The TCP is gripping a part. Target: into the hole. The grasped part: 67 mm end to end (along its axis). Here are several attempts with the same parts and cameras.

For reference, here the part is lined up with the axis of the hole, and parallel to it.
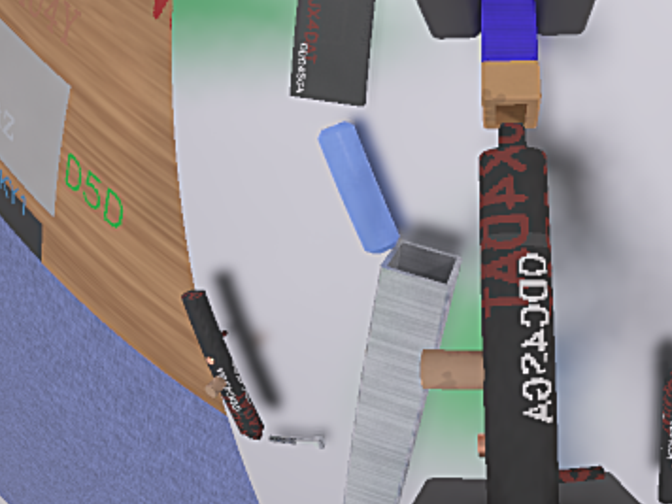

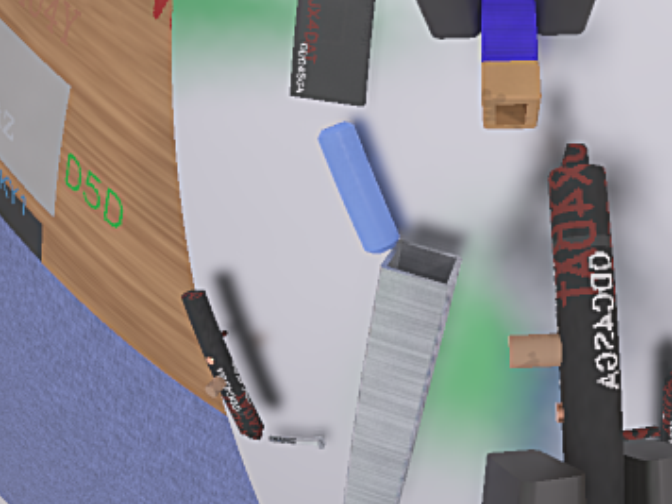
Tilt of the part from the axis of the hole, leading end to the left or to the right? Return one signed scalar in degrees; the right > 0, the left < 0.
0
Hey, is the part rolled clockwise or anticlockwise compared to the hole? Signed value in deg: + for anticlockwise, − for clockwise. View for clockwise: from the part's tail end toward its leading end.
1
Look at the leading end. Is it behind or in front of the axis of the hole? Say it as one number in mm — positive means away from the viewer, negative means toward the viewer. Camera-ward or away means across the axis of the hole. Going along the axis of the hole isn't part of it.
13.9
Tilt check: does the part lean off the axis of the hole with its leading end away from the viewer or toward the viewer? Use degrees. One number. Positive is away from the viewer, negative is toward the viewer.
0

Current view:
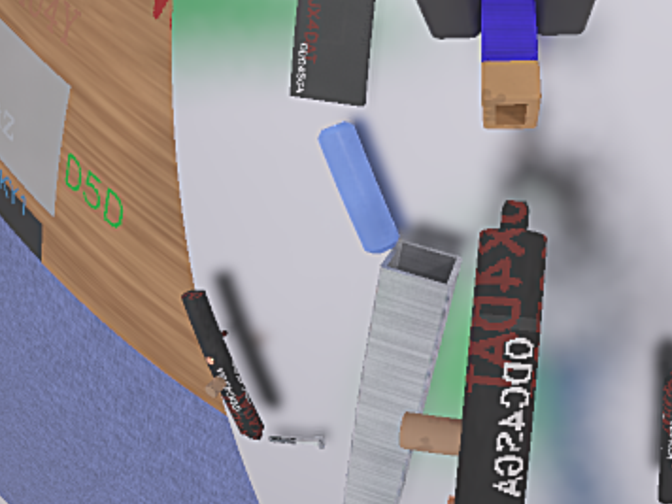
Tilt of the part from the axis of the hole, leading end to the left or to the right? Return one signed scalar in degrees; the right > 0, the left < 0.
6
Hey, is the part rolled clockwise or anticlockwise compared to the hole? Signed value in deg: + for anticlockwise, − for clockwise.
0
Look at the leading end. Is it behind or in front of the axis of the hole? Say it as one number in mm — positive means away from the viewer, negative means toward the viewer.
3.9
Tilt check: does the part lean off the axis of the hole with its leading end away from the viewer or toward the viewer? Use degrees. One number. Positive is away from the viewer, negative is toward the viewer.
2

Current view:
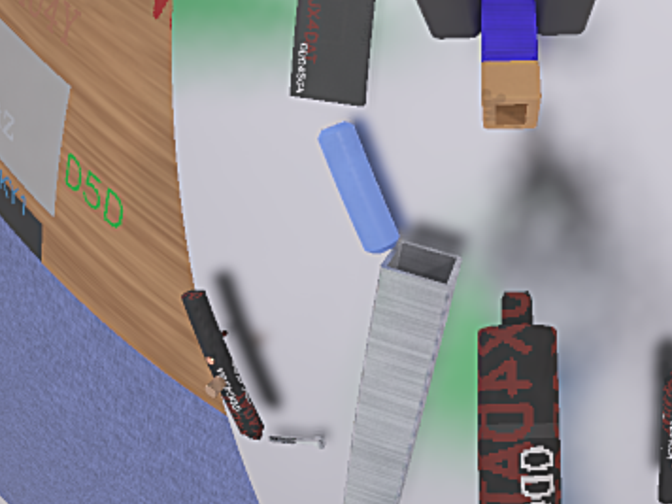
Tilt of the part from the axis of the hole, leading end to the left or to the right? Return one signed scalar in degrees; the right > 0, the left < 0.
1
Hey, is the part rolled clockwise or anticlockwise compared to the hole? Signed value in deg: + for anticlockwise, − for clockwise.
3
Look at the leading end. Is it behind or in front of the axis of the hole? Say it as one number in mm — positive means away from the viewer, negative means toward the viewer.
-1.5
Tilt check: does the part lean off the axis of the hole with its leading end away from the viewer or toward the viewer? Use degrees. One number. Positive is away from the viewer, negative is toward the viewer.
11

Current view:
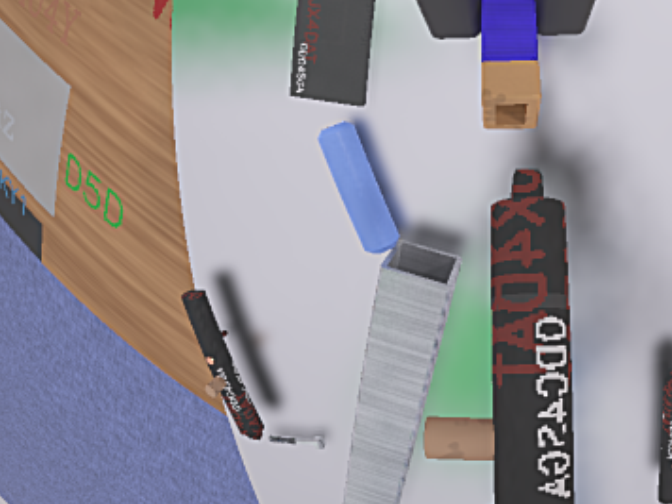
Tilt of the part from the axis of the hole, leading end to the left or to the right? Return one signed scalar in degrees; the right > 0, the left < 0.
1
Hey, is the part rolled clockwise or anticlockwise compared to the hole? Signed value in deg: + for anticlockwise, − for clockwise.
-1
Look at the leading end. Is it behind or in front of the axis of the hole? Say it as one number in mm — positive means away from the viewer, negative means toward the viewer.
-3.3
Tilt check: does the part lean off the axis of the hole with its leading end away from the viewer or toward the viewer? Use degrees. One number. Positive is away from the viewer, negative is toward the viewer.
3

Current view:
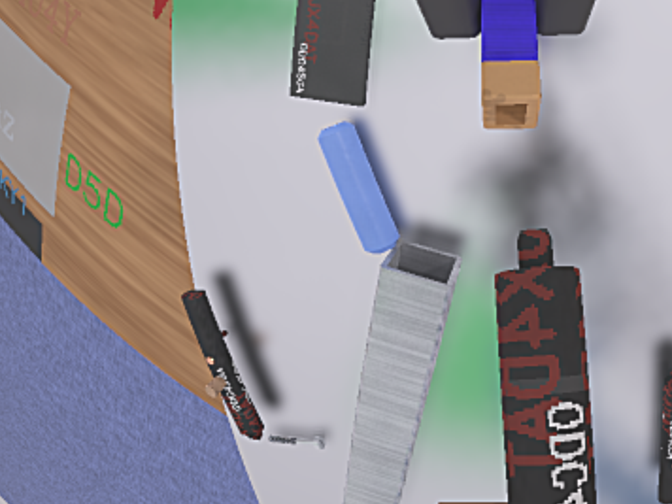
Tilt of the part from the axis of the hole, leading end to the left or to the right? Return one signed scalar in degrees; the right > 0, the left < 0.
-2
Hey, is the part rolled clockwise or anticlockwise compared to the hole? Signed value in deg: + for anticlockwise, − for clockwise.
5
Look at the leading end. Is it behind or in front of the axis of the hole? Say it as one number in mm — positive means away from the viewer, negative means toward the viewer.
-8.6
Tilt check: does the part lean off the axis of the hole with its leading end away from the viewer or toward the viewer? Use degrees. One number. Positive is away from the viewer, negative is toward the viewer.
2

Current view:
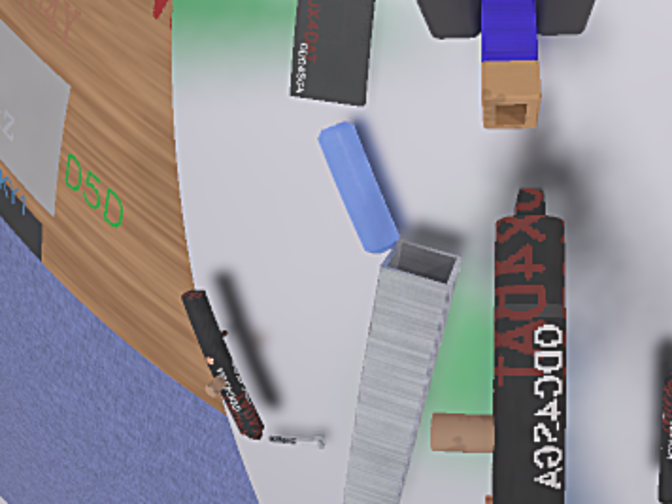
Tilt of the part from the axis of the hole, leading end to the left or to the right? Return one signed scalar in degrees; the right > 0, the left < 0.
2
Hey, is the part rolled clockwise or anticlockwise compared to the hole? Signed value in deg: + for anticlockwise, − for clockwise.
-2
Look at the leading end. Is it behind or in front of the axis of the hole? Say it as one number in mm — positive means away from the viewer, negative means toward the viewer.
2.4
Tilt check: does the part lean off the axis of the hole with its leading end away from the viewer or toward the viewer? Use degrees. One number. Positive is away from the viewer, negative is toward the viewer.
2

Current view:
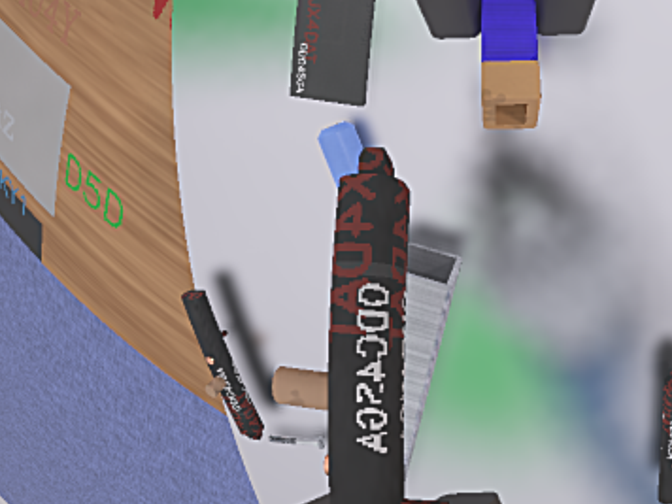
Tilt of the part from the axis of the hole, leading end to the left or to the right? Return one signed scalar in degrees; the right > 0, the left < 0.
0
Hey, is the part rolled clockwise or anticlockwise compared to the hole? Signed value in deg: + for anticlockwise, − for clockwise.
1
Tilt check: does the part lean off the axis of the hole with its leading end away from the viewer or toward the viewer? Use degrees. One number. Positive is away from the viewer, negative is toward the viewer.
0
